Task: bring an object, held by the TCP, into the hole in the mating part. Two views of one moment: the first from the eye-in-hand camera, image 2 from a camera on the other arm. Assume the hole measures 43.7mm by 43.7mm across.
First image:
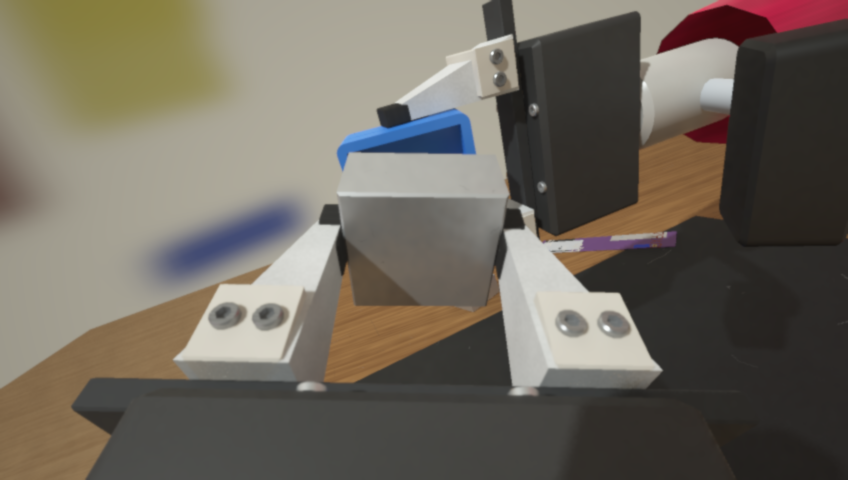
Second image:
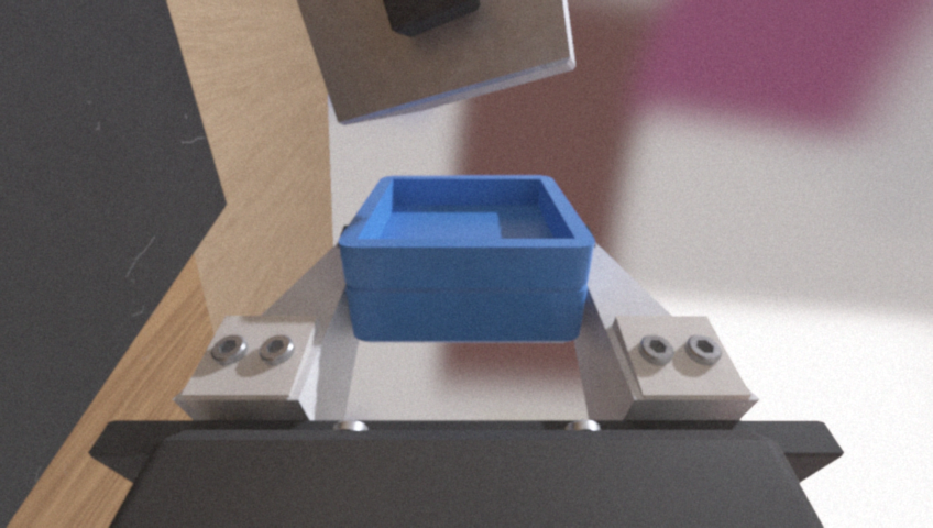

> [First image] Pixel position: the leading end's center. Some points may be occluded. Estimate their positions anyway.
(421, 212)
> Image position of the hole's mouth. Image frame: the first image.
(417, 193)
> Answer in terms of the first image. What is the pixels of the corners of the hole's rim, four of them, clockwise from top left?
(346, 153), (460, 123), (480, 228), (380, 254)
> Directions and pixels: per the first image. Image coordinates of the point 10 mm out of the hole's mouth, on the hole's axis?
(419, 201)
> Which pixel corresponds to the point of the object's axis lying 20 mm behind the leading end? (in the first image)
(421, 252)
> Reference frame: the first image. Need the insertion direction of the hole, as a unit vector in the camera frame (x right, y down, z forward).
[-0.07, -0.42, 0.90]
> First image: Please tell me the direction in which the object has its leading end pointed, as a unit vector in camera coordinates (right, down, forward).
[-0.01, -0.64, 0.77]
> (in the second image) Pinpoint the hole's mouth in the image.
(466, 203)
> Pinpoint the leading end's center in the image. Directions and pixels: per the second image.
(473, 94)
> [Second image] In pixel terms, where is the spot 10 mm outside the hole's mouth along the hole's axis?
(466, 162)
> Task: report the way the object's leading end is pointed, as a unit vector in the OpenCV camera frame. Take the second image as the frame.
[0.24, 0.91, 0.34]
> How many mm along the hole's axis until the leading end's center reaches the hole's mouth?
25.0 mm
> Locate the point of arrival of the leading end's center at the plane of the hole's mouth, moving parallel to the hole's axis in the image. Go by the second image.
(472, 203)
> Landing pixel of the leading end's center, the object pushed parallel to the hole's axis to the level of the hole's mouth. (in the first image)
(417, 189)
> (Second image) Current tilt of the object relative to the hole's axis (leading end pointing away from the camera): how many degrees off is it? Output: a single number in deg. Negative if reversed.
-7
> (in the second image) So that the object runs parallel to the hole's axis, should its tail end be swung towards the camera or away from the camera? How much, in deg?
towards, 7°
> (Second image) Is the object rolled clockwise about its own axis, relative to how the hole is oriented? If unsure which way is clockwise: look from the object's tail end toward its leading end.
yes
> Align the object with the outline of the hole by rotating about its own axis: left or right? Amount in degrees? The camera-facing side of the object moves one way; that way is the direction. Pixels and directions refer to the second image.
right, 14°
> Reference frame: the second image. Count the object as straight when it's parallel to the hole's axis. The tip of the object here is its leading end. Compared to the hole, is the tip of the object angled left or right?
Right.
